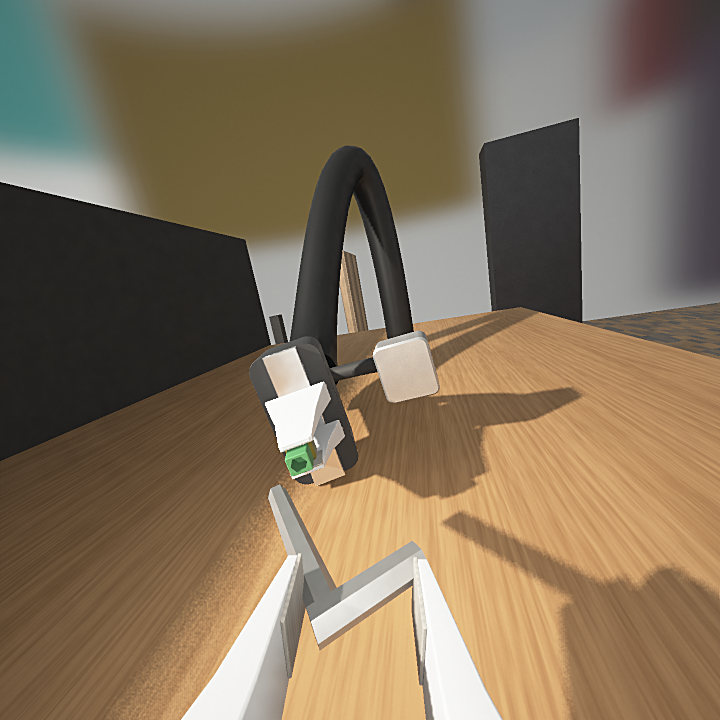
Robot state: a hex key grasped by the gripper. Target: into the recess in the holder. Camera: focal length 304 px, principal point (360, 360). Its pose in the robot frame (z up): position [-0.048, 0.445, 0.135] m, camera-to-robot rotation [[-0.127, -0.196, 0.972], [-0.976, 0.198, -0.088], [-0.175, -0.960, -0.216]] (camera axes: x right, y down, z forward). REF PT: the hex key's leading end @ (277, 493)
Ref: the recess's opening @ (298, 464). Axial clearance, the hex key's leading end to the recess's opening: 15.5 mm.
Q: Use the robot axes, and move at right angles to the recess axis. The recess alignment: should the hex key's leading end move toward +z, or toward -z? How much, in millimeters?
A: 3.2 mm +z

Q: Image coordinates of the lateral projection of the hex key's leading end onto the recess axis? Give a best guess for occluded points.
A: (296, 482)

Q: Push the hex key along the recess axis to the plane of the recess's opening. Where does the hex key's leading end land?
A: (281, 474)

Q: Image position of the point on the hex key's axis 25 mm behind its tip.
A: (288, 519)

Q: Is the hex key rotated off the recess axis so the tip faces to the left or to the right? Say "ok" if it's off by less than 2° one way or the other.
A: left

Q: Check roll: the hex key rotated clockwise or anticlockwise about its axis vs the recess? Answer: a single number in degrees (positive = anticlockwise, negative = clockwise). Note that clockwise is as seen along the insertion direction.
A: -5.7

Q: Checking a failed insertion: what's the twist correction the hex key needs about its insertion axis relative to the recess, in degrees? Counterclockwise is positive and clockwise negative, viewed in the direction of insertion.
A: 5.7°

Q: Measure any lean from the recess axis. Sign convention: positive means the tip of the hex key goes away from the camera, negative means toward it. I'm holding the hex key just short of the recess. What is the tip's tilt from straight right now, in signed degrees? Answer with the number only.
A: 13.9

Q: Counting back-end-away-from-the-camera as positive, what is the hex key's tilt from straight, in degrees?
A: -13.9 degrees

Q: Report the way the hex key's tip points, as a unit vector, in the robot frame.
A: [0.94, 0.32, -0.14]

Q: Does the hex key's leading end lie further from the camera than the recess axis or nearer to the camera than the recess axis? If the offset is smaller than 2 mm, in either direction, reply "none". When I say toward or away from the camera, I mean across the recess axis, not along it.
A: further

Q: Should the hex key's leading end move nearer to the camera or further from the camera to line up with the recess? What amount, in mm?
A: 6.5 mm nearer

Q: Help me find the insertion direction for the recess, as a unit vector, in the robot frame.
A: [1.00, 0.00, -0.03]

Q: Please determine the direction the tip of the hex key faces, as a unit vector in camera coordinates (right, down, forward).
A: [-0.41, 0.02, 0.91]

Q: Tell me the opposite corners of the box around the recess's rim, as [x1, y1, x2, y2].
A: [290, 456, 307, 472]
